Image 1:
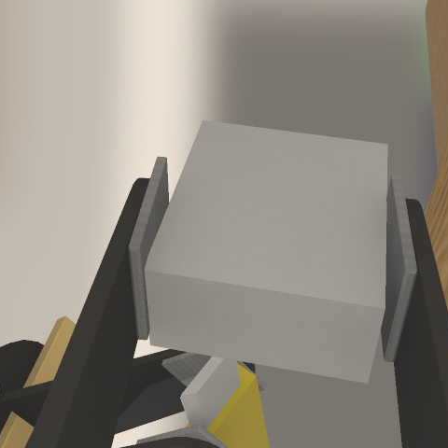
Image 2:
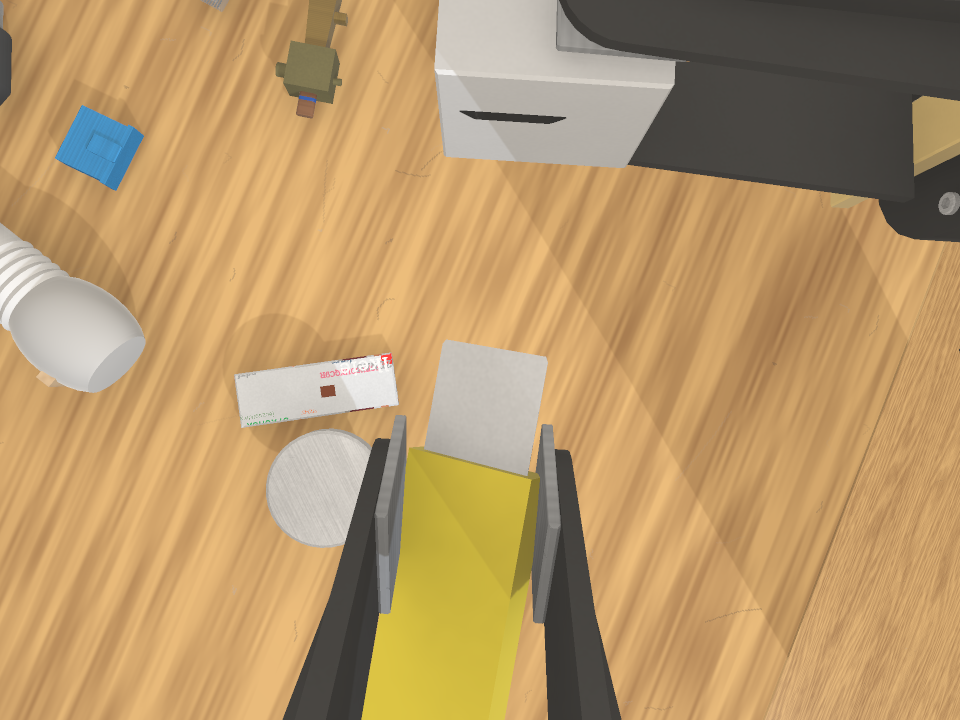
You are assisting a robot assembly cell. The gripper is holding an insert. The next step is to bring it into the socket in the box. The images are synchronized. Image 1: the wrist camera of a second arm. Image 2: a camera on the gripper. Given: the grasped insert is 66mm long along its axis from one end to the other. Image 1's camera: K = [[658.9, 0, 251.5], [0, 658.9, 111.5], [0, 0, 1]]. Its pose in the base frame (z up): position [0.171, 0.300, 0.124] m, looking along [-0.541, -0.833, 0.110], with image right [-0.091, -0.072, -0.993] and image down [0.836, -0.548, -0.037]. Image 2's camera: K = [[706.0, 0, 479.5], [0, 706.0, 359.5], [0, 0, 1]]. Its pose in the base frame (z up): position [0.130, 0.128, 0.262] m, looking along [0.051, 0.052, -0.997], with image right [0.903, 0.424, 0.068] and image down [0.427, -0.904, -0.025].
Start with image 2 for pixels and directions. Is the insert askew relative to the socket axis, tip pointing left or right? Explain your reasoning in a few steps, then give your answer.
Tip at (497, 348)
50 mm back along its center line: (443, 652)
If it were straight, that would be at (478, 669)
The difference has a component of 36.7 px left
At about 6.32 px/mm, that's 36.7 / 6.32 = 5.8 mm
Its rear end leans asin(5.8 / 50) = 7° that way, so its tip points right
Answer: Right
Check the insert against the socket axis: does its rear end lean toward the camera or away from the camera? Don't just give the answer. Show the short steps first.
If it were straight, the insert would be seen about 84° from end-on
It's seen about 90° from end-on
Its rear end leans 90 - 84 = 6° away from the camera, so its tip points toward the camera
Answer: Away
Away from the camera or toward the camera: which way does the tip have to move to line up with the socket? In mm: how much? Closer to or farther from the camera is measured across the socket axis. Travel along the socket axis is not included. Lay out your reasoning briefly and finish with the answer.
Image 2: tip at (497, 348), socket at (512, 117)
Image 1: tip at (210, 367), socket at (261, 249)
Let g be the gap along the axis, d the offset away from image 2's camera, and s the offset to the right in image 2
s ≈ -0.2 mm
In image 2 it looks 35.2 mm out along the axis: 0.91 g + 0.41 d = 35.2
In image 1 it looks -10.7 mm across the axis (right is positive): 0.99 d - 0.15 s = -10.7
Solving: g = 43.6 mm, d = -10.8 mm
Answer: Away, 10.8 mm
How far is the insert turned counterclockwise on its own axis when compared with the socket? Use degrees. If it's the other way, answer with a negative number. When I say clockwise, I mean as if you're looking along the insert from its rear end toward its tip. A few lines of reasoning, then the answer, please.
Across its tip, its midline runs from (451, 340) to (547, 357)
Matched to the socket, that would run from (444, 338) to (551, 358)
So it's rolled about 27° counterclockwise
Answer: 27
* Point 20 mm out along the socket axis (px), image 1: (258, 313)
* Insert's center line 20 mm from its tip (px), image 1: (220, 405)
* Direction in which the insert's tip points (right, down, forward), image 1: [-0.09, -0.75, -0.66]
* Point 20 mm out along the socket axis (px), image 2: (506, 224)
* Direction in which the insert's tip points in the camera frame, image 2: [0.18, -0.98, -0.01]
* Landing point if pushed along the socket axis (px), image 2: (513, 89)
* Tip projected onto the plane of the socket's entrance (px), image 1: (208, 239)
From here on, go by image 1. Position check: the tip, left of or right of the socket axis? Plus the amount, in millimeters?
Left, 10.5 mm
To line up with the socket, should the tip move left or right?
Right
